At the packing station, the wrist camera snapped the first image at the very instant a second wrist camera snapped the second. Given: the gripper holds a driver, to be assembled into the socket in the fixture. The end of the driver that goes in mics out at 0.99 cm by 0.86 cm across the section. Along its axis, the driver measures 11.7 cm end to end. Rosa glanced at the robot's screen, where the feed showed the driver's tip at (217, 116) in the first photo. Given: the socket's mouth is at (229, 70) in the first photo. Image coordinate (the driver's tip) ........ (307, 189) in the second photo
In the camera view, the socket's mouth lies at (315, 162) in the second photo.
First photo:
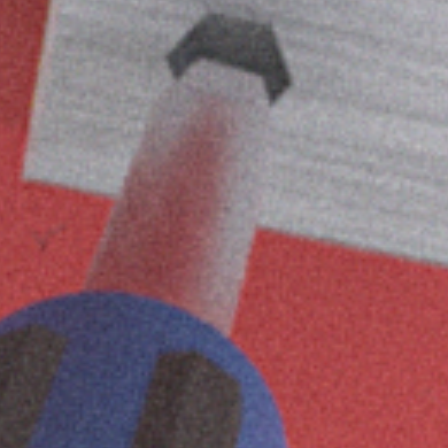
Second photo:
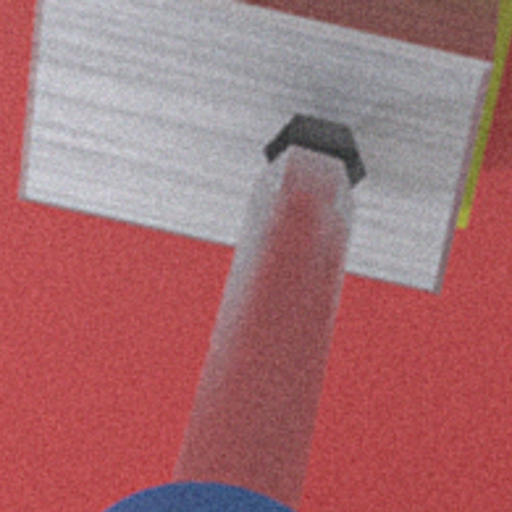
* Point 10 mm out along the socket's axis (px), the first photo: (218, 113)
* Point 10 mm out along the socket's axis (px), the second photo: (303, 204)
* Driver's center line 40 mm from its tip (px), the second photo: (254, 416)
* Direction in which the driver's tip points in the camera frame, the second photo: [0.02, -0.64, 0.77]
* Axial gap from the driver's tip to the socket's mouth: 8.5 mm
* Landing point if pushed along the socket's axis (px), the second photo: (317, 154)
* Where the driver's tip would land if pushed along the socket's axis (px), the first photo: (226, 79)
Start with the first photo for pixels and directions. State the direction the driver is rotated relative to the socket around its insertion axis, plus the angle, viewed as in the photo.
clockwise, 5°
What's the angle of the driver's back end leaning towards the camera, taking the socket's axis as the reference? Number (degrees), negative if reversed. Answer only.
3
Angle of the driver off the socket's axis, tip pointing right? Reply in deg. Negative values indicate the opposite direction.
1
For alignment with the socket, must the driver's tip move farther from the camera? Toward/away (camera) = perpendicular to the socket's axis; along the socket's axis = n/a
No
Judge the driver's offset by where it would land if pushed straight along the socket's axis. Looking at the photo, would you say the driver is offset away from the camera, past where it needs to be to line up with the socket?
Yes
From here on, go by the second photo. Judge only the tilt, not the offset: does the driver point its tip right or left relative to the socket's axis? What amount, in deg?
Left, 1 degree
